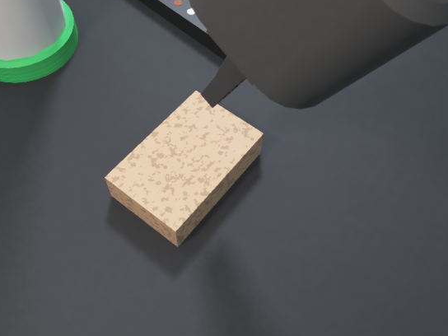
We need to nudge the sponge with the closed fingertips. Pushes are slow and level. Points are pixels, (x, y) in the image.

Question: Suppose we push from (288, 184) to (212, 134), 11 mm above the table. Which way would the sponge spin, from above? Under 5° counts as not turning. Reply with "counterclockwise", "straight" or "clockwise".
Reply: counterclockwise
